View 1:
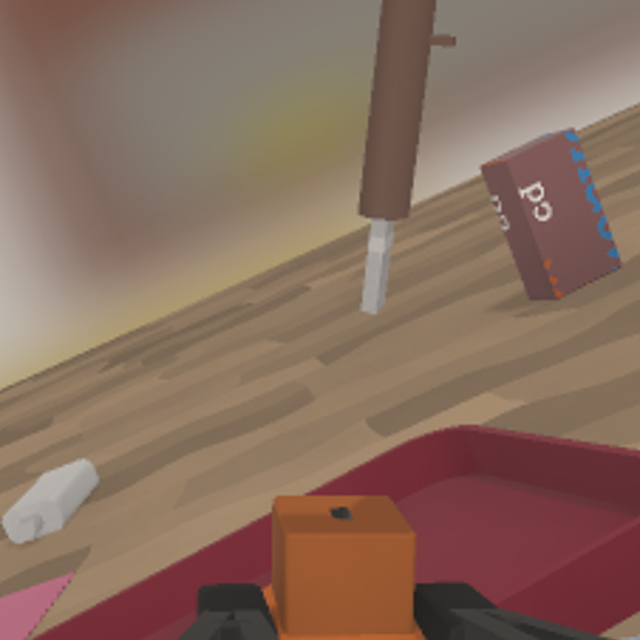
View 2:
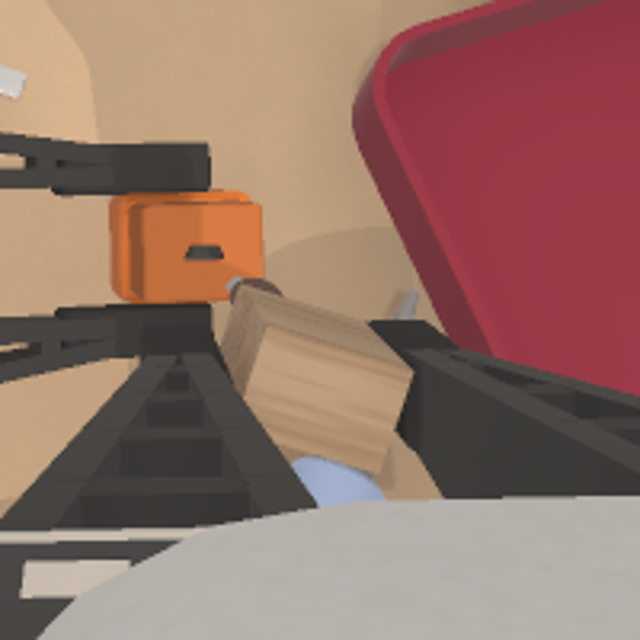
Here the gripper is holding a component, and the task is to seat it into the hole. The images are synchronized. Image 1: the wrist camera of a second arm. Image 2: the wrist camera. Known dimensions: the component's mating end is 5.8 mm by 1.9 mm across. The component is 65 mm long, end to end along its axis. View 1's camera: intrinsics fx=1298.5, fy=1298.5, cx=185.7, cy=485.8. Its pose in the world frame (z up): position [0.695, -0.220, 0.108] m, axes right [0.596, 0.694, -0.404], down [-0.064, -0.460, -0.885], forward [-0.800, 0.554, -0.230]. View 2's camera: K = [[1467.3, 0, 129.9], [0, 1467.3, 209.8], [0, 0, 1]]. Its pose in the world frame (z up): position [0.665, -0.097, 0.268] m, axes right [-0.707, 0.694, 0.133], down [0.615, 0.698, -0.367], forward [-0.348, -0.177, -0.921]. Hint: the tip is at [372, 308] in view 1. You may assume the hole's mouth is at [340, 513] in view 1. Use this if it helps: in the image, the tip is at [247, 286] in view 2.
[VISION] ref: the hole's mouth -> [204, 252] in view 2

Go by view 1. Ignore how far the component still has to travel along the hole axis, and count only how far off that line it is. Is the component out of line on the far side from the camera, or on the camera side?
On the far side from the camera, 1.0 mm.
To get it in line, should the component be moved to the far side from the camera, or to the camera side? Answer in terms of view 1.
To the camera side, 1.0 mm.
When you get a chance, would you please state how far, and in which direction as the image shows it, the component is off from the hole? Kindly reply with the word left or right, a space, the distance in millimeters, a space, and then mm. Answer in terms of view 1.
right 2.9 mm
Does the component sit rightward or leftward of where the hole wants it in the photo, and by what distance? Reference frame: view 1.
Rightward, 2.9 mm
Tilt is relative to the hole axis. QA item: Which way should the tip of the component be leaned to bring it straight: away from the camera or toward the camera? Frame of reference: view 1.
The tip should be leaned 8° toward the camera.
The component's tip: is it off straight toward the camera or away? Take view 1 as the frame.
Away, by 8°.
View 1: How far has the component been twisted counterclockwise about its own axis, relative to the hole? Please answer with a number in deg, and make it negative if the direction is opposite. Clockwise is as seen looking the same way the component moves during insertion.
-18
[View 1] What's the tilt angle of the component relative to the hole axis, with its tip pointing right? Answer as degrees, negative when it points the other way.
-5
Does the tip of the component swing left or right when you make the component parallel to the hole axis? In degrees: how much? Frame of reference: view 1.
Right, 5°
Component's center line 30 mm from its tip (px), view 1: [405, 29]
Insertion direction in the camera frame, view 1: [0.00, 0.97, 0.23]
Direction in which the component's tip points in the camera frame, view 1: [-0.07, 0.93, 0.37]
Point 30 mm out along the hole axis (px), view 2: [255, 267]
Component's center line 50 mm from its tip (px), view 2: [299, 364]
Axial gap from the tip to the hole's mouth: 2.39 cm
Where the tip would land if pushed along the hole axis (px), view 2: [208, 272]
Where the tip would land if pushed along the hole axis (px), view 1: [365, 512]
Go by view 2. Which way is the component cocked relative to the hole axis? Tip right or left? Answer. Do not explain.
Right
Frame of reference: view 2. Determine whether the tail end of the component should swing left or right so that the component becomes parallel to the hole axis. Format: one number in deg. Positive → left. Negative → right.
-8
